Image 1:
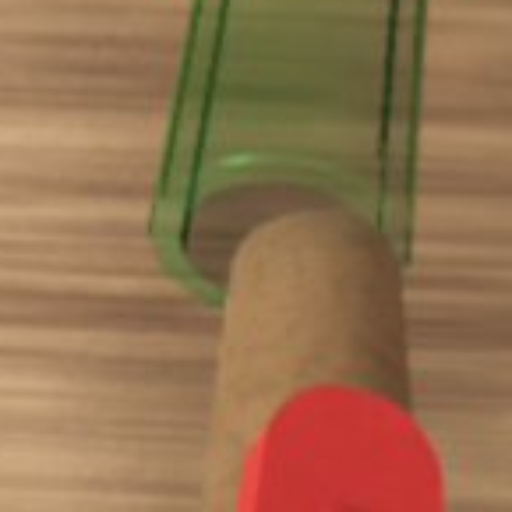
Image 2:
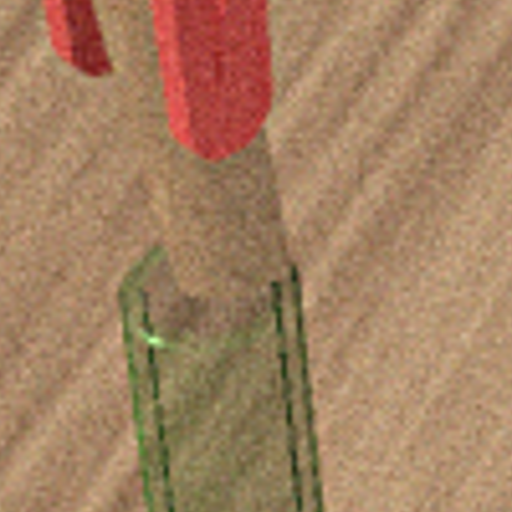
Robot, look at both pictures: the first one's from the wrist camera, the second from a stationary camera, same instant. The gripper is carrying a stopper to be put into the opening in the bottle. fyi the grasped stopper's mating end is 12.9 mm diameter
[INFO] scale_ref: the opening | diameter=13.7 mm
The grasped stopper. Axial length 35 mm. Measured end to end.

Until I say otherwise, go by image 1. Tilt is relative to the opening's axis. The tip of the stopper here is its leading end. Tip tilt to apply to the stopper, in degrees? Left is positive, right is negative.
-3°

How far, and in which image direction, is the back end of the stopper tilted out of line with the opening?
3° to the right

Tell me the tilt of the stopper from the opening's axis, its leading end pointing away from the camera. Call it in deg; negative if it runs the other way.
10
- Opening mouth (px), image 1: (279, 246)
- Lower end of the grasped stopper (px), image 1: (316, 276)
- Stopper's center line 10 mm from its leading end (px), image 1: (313, 380)
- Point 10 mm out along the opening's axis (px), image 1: (264, 365)
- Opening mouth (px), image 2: (209, 287)
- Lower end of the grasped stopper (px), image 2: (233, 265)
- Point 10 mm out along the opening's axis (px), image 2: (200, 213)
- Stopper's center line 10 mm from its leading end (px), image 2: (212, 183)
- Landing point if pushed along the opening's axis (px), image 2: (234, 274)
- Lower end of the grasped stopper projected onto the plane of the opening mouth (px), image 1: (317, 262)
